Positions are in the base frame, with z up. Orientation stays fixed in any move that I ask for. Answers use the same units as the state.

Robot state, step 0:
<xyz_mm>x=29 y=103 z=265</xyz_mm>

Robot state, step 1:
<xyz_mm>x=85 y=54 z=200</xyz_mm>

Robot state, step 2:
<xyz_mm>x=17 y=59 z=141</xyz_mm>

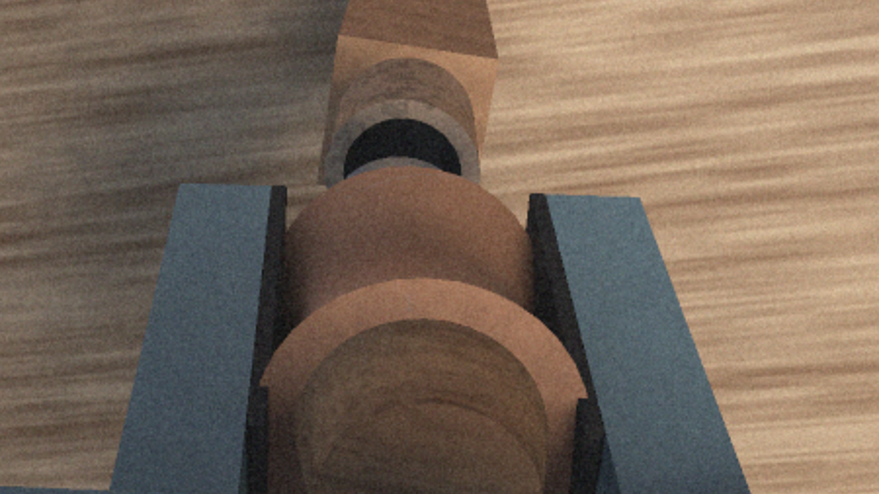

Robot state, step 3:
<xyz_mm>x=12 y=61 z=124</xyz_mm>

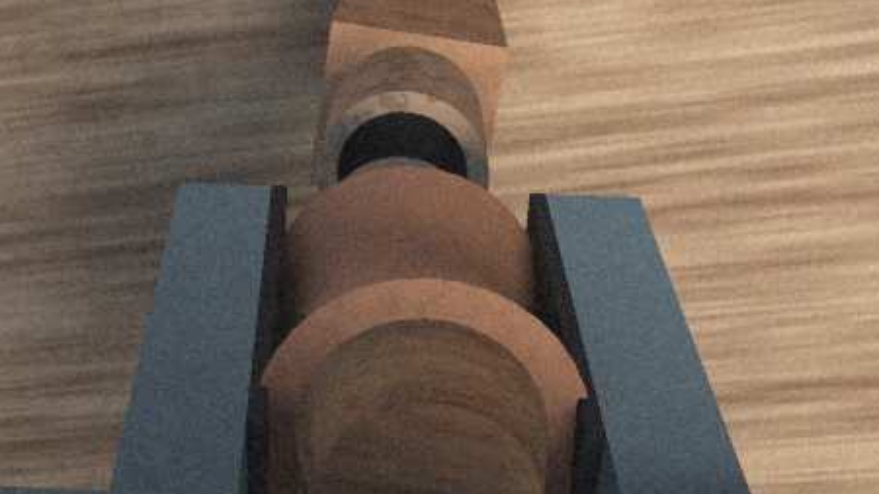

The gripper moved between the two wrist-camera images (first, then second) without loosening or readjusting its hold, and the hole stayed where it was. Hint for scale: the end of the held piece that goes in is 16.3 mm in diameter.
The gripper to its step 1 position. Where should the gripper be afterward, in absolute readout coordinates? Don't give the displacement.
x=85 y=54 z=200
